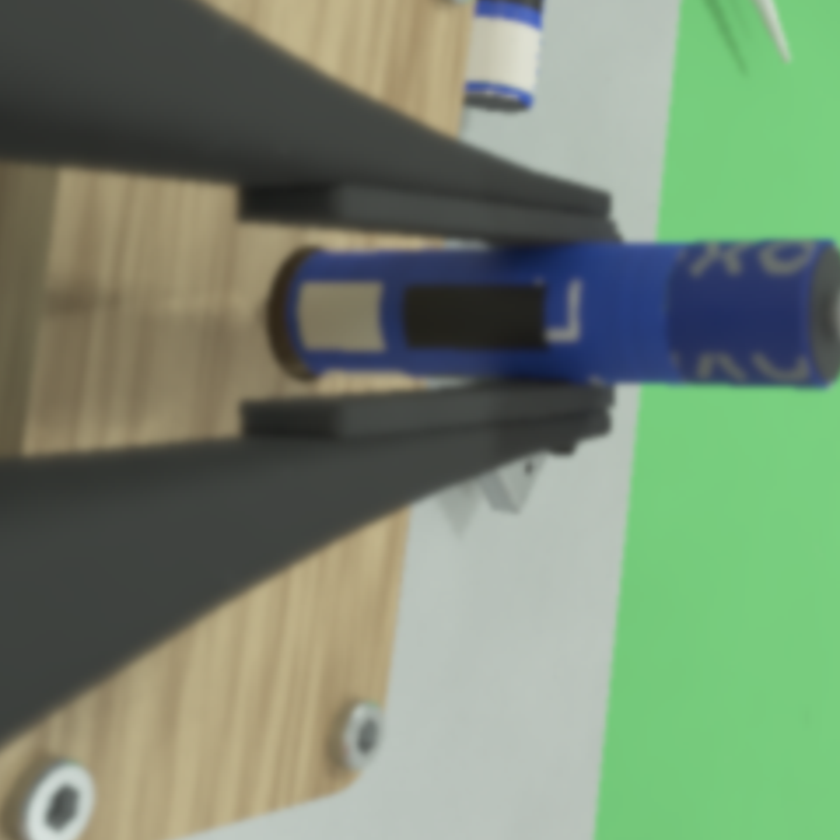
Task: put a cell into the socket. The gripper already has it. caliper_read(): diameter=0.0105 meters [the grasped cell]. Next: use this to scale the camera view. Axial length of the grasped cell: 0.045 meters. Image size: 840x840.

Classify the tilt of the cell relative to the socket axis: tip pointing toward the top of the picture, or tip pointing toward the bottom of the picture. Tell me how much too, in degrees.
down, 4 degrees
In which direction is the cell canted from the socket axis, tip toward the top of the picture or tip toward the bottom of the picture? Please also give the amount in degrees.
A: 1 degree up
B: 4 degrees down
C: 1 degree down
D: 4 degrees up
B
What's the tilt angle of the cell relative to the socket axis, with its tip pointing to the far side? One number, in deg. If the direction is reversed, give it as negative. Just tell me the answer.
3
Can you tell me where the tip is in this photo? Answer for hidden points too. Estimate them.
(325, 313)
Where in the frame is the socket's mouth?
(309, 313)
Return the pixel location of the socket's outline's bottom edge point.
(304, 382)
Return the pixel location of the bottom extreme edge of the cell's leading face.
(324, 374)
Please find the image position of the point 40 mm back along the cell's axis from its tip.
(778, 314)
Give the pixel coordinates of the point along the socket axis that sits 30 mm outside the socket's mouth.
(636, 342)
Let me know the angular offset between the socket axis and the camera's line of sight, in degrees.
53 degrees
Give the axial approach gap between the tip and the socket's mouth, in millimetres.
1 mm
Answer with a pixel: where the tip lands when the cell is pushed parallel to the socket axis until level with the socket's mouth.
(311, 312)
